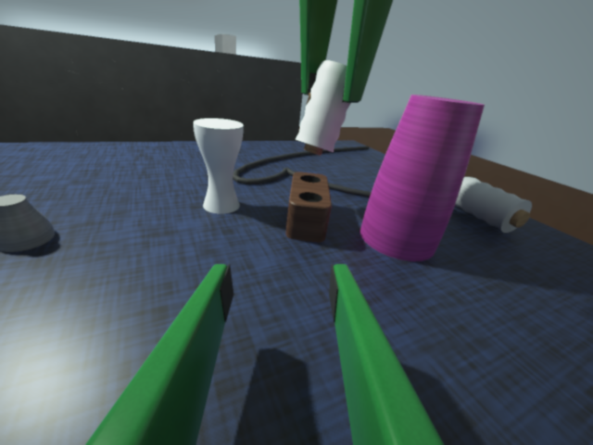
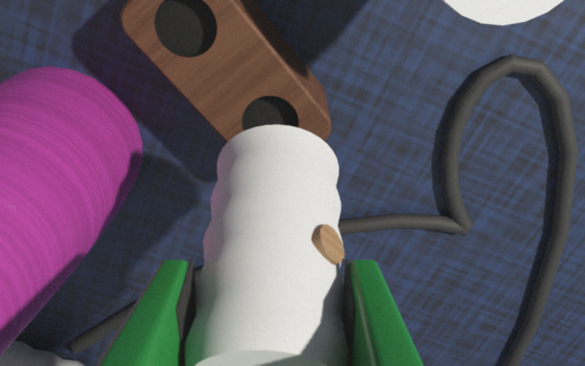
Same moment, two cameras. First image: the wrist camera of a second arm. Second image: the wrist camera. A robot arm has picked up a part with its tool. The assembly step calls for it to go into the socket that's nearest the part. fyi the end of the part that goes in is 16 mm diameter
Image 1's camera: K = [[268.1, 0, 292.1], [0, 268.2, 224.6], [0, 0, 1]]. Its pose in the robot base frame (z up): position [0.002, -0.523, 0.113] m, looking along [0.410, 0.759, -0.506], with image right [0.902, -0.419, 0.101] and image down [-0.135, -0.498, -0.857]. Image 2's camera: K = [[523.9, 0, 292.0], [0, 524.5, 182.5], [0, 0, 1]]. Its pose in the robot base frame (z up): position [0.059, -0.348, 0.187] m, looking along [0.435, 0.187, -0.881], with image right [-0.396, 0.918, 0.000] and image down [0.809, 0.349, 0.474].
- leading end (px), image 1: (312, 152)
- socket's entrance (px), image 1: (310, 178)
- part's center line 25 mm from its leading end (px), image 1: (322, 122)
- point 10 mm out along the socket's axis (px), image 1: (311, 167)
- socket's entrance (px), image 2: (270, 123)
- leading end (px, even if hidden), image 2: (278, 157)
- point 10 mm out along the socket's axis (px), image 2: (269, 135)
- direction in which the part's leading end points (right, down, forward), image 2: [0.02, -0.72, 0.70]
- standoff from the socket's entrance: 22.3 mm
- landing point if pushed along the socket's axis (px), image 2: (280, 127)
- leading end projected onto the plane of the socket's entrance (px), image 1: (308, 177)

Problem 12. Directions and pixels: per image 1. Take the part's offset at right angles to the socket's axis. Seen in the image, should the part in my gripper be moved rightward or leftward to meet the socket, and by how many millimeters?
Rightward, 1.7 mm

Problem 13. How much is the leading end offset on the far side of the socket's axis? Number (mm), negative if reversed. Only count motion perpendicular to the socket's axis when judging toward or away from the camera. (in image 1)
+3.1

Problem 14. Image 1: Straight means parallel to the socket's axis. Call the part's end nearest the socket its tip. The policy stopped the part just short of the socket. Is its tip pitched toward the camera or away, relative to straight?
Its tip is pitched toward the camera.
